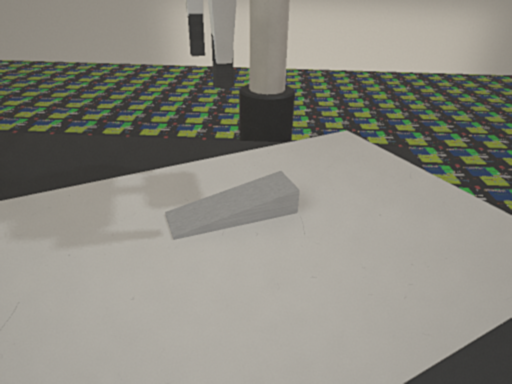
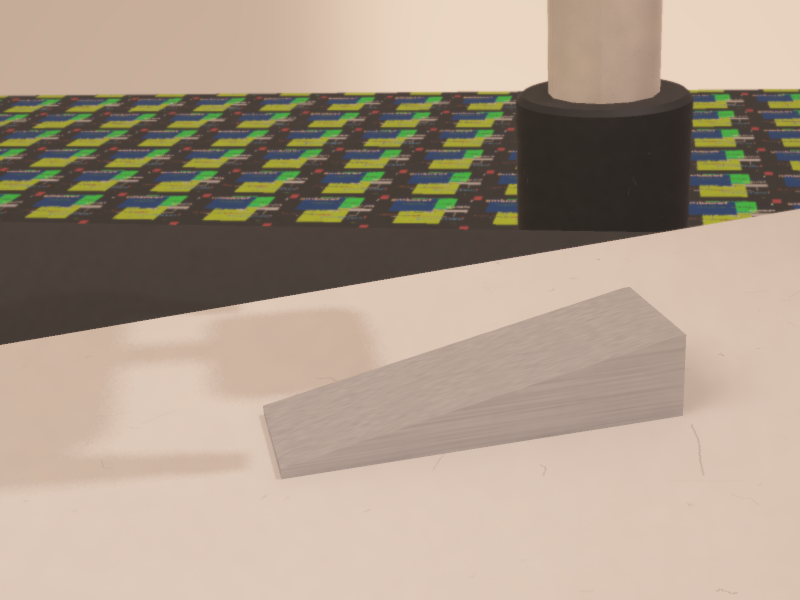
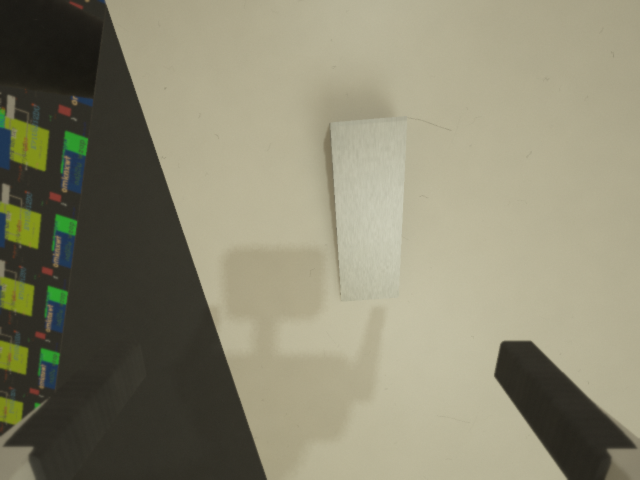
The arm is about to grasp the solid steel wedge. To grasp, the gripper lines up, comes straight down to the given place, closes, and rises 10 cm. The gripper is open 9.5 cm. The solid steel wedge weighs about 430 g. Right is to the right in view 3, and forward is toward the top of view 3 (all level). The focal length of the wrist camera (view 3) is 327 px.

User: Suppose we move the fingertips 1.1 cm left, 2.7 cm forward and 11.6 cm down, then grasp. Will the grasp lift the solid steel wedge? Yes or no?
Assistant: No
